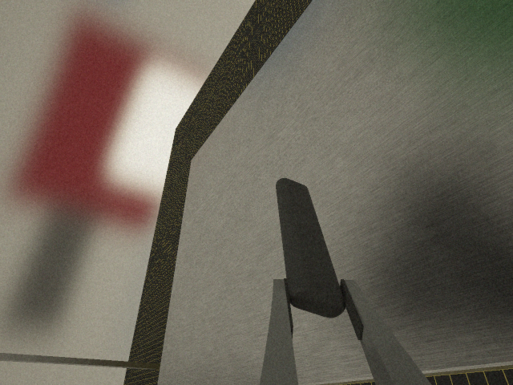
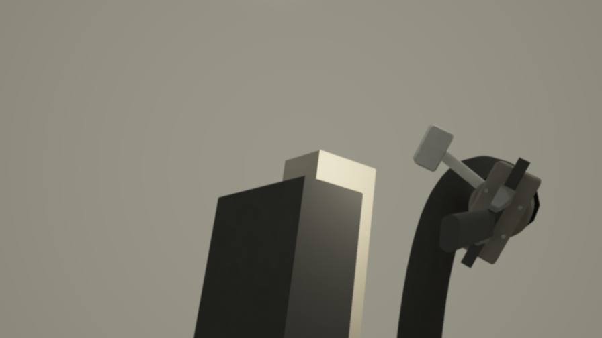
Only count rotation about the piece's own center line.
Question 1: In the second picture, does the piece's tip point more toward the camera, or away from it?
Toward

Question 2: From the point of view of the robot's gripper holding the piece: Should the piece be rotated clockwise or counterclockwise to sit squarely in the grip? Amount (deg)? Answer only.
Counterclockwise, 23°
